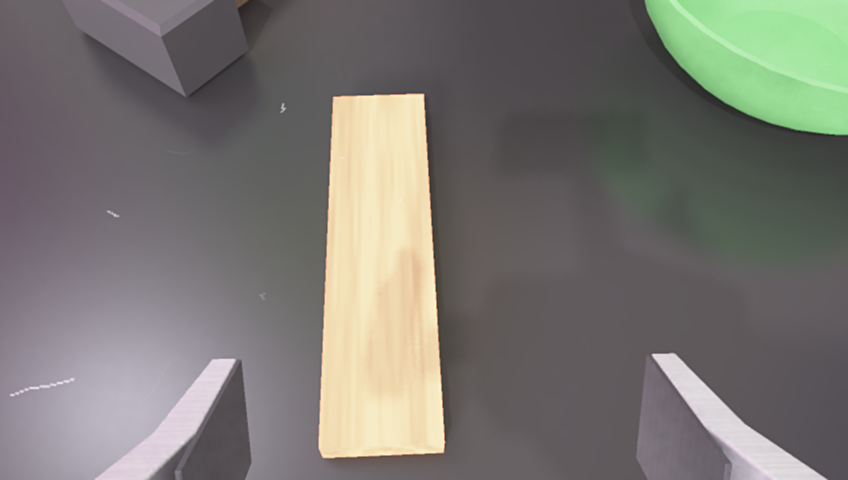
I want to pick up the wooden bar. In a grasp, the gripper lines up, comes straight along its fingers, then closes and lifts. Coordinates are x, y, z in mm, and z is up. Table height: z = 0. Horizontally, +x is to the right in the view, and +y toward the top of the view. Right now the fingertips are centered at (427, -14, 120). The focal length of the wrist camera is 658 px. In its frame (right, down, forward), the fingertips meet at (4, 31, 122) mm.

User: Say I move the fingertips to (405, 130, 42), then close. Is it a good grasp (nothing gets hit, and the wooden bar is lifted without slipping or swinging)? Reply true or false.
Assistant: false

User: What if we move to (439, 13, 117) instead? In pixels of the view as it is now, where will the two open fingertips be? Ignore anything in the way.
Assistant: (325, 293) and (672, 289)

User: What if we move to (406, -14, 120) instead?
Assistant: (134, 412) and (529, 407)
